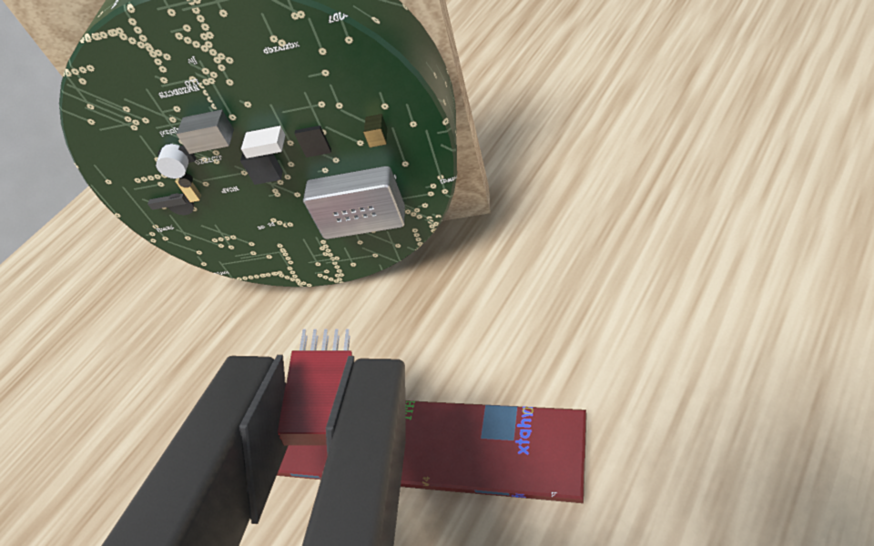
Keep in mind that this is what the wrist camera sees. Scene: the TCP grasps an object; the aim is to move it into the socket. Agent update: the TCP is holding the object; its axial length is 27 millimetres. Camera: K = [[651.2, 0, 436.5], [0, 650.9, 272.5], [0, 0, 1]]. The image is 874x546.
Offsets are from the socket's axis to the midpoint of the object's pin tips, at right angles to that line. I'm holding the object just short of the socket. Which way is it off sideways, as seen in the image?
Left.
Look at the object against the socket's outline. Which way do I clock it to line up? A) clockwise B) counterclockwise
B
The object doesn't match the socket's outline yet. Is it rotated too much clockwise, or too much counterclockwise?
It's rotated too much clockwise.
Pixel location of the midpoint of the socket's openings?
(354, 214)
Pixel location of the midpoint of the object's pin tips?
(326, 333)
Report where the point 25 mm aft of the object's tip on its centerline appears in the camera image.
(313, 430)
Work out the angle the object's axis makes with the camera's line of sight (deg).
56°
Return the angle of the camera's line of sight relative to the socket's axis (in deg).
46°
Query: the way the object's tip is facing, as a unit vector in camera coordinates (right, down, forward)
[0.00, -0.77, 0.63]
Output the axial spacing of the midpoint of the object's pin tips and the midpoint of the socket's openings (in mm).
40 mm
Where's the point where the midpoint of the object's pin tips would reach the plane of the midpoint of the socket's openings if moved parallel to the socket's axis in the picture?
(342, 213)
